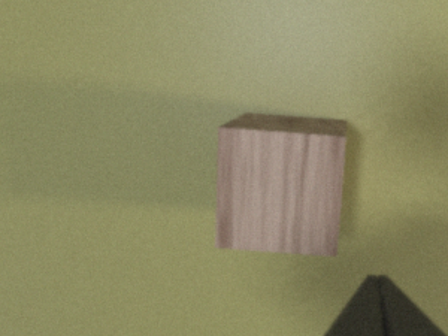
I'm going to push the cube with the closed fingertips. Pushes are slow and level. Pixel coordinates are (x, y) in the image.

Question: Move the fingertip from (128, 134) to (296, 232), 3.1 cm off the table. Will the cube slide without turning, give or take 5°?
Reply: No.
